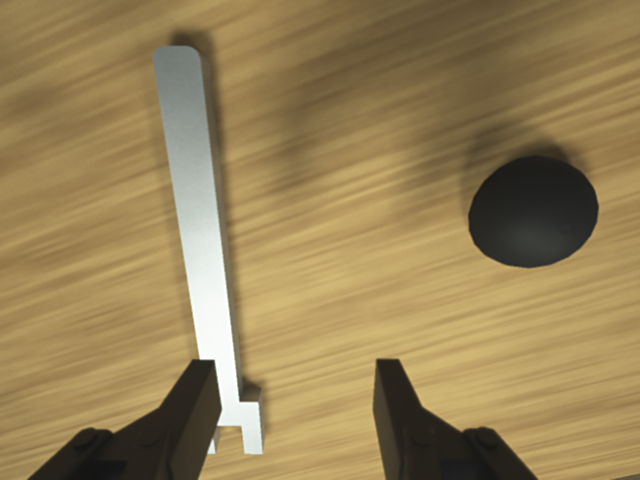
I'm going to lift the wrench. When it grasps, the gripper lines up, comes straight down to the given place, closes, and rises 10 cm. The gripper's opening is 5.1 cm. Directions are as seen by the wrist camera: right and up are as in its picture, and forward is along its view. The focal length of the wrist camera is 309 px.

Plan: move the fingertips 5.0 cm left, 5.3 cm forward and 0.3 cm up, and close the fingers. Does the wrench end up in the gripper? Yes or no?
No

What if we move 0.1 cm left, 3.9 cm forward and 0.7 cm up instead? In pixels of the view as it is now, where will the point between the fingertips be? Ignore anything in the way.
[300, 329]

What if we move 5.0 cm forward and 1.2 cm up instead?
[304, 312]

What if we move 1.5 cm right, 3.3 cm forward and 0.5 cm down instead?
[335, 362]

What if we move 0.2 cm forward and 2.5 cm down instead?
[297, 457]

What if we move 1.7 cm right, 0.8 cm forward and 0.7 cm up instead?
[347, 355]

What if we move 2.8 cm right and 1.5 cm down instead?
[381, 431]

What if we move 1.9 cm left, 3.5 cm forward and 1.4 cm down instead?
[259, 378]

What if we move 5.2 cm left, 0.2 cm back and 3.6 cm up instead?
[134, 277]
